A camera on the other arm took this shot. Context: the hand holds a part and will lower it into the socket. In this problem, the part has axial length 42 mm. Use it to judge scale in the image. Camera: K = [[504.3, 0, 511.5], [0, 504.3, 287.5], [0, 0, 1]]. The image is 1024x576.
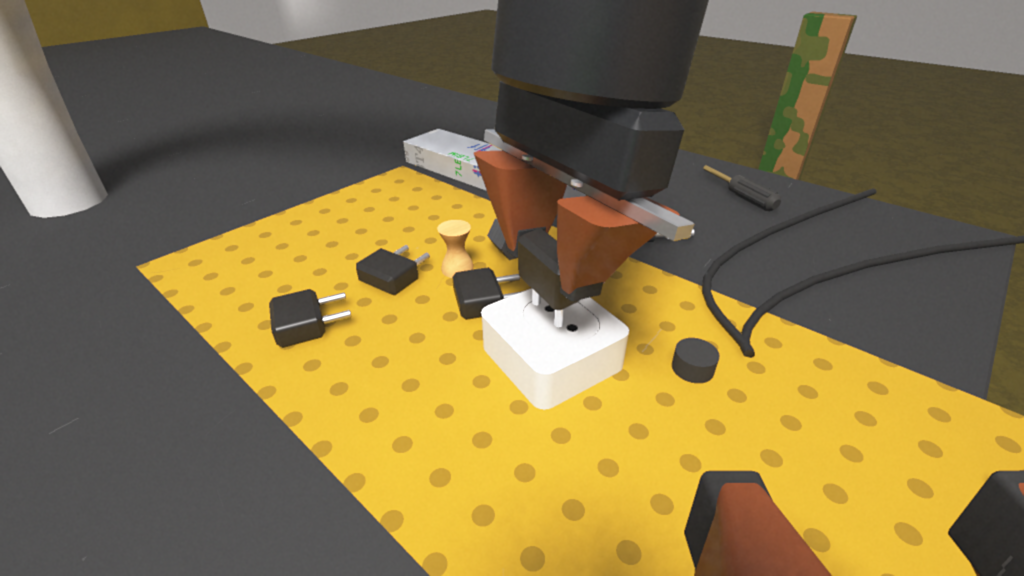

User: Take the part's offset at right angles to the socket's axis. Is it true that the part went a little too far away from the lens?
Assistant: No
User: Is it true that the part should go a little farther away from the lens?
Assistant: Yes
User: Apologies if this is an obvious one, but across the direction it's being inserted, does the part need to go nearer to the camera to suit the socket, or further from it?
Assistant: further
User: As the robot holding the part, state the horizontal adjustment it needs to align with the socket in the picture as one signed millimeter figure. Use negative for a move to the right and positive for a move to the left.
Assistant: -7 mm
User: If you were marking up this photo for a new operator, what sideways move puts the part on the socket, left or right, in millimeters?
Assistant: Right, 7 mm
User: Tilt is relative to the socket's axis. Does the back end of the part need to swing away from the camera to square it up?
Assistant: Yes
